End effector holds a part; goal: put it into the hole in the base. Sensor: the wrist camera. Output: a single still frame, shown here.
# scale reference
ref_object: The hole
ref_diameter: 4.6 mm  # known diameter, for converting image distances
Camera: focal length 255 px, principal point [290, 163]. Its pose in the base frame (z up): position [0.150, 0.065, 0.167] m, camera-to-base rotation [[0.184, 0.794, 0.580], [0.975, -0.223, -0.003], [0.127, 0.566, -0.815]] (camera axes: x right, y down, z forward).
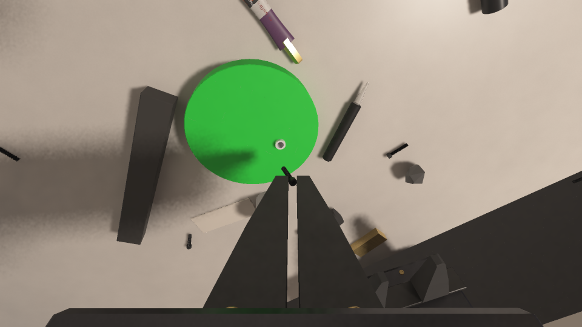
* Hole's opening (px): [280, 145]
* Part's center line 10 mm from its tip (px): [288, 176]
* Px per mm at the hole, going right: 1.5
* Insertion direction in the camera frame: [-0.13, -0.57, 0.81]
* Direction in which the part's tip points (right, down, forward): [-0.34, -0.45, 0.82]
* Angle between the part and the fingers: 22 degrees
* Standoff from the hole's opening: 23 mm
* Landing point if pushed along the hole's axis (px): [280, 149]
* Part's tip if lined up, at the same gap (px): [283, 163]
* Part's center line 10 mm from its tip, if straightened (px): [285, 178]
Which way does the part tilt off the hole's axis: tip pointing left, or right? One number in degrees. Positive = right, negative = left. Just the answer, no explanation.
-14
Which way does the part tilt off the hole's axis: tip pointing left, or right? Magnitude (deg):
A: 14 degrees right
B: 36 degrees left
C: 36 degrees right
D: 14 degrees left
D
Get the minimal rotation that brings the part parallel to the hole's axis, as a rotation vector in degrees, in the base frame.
[14, 3, 0]
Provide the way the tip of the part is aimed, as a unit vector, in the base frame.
[0.06, -0.24, -0.97]
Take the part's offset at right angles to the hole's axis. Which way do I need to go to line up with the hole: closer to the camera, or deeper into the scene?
Closer to the camera.
